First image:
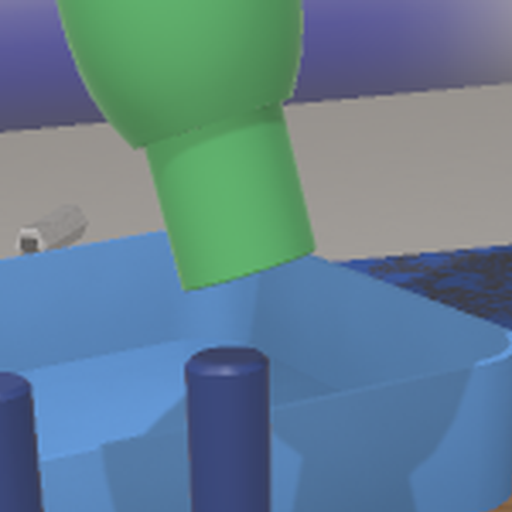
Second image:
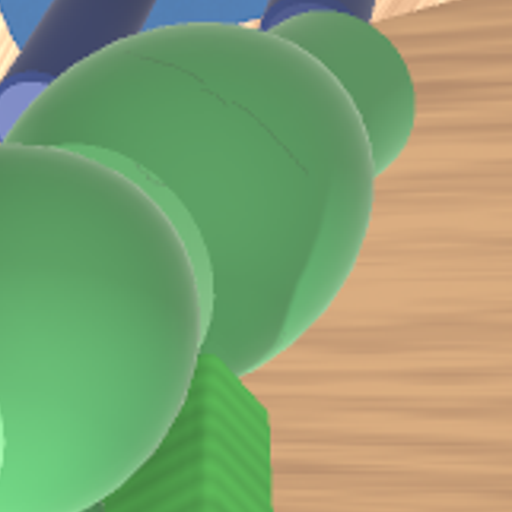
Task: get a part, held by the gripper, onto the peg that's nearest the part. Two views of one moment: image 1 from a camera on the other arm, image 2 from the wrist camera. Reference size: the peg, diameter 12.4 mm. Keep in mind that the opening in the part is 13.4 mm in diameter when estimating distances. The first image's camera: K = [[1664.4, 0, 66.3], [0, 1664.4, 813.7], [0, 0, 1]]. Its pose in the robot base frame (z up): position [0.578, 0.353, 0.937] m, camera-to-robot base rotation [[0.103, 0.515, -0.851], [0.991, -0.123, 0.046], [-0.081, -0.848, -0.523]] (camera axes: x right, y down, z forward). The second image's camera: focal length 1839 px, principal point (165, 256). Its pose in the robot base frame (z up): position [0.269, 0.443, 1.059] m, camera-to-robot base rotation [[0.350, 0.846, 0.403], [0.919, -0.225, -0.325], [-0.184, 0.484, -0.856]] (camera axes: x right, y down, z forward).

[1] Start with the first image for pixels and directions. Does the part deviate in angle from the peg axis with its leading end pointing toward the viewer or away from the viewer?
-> Toward

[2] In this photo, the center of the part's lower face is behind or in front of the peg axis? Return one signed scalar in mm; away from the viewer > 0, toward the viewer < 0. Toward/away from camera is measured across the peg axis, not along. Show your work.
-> The first image: leading end at (249, 270), peg at (226, 356)
The second image: leading end at (329, 98), peg at (309, 46)
Let g be the gap along the axis, d the offset away from the first image's camera, and s the offset to the right in the first image
s ≈ 3.6 mm
In the first image it looks 11.6 mm out along the axis: 0.96 g + 0.29 d = 11.6
In the second image it looks 4.8 mm out along the axis: 0.4 g - 0.84 d - 0.37 s = 4.8
Solving: g = 12.5 mm, d = -1.4 mm
Answer: -1.4

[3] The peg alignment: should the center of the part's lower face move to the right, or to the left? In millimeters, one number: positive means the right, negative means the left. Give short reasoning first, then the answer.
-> Leading end at (249, 270), peg at (226, 356)
Gap along the axis ≈ 12.5 mm
Pushed straight on, it lands at (251, 357)
Its miss has a component of 24.7 px to the right
Scale that way ≈ 6.92 px/mm
Offset = 24.7 / 6.92 = 3.6 mm
Answer: -3.6

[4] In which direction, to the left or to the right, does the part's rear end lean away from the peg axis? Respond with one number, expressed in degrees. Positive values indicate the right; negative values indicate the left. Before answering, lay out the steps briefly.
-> Leading end at (249, 270)
30 mm back along its center line: (192, 47)
If it were straight, that would be at (243, 38)
The difference has a component of 52.1 px to the left
At about 7.55 px/mm, that's 52.1 / 7.55 = 6.9 mm
Its rear end leans asin(6.9 / 30) = 13° that way, so its leading end points to the right
Answer: -13
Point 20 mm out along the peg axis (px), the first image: (222, 214)
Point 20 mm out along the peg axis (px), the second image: (286, 119)
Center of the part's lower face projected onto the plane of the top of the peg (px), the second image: (341, 53)
